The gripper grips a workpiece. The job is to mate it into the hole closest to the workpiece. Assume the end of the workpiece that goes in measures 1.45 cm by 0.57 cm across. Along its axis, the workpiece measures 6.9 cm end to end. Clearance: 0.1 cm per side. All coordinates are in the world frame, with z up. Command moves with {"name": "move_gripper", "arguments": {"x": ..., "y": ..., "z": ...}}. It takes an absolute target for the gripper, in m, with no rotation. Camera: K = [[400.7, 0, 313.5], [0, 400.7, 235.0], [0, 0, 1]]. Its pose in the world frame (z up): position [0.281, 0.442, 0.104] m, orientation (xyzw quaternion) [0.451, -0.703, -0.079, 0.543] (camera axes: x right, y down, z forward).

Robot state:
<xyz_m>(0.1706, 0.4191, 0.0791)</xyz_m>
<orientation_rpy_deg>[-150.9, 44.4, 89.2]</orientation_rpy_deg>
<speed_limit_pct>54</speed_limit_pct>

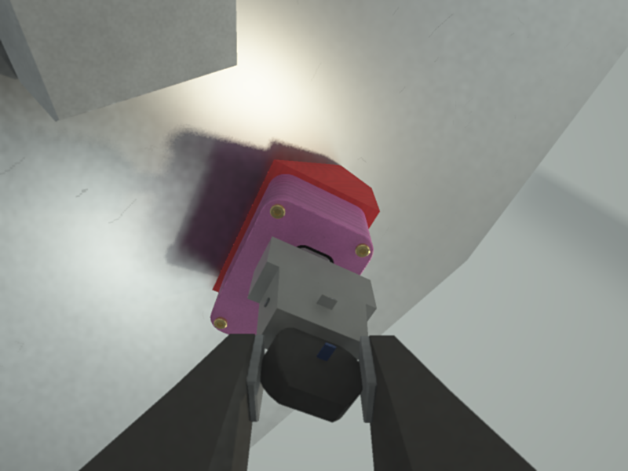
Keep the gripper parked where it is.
{"name": "move_gripper", "arguments": {"x": 0.1706, "y": 0.4191, "z": 0.0791}}
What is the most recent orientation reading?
[-150.9, 44.4, 89.2]
